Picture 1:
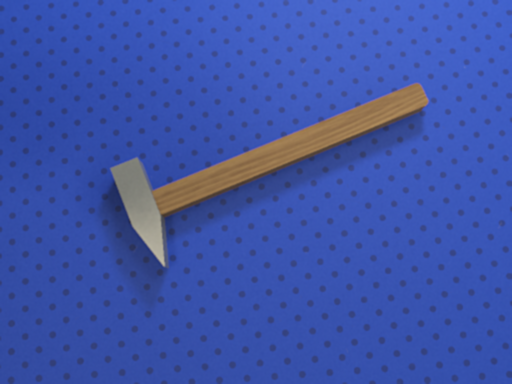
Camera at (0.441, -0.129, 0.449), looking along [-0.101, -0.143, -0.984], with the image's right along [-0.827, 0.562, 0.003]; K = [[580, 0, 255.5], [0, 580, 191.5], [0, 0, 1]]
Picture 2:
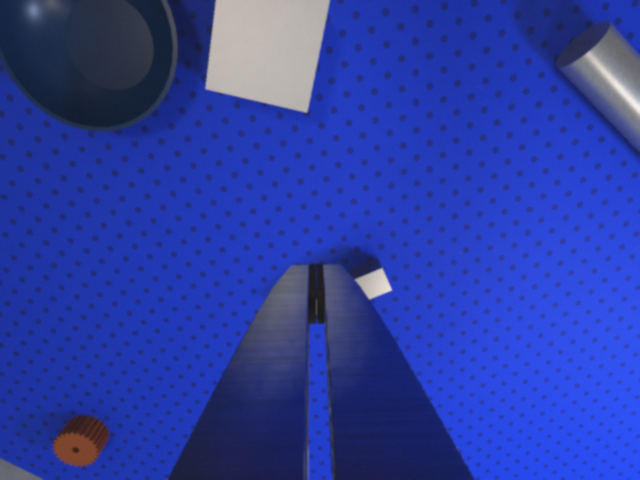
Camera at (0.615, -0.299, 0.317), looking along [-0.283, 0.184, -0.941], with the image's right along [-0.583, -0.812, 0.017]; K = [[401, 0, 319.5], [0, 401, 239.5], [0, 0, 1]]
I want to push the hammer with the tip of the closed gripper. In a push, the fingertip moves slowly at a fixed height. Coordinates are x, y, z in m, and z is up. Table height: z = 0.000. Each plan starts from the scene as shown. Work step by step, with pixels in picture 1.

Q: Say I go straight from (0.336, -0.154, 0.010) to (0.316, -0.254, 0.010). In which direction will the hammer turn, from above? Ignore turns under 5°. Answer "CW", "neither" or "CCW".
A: Center of mass: (165, 197)
Path: (348, 190) to (295, 74)
Looking along the push, its line passes 0.132 m right of the center of mass.
Pushing on the right turns it counterclockwise.
Answer: CCW

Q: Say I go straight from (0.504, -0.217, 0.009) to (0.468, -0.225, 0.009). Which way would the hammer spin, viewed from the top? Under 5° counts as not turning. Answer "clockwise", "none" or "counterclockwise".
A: Center of mass: (165, 197)
Path: (119, 244) to (153, 209)
The line of the push goes through the center of mass.
That leaves almost no lever to turn it.
Answer: none
